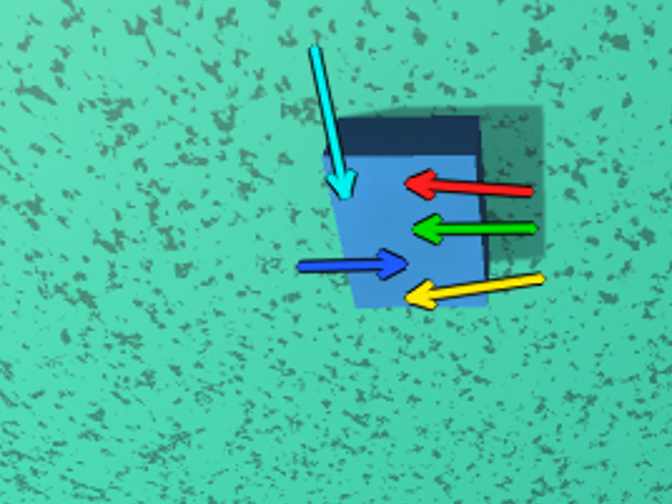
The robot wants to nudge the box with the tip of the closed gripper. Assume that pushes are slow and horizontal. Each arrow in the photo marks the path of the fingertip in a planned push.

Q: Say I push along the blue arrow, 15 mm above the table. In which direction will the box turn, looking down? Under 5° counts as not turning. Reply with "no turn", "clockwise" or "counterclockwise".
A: counterclockwise

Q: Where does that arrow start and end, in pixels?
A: From (301, 266) to (401, 264)
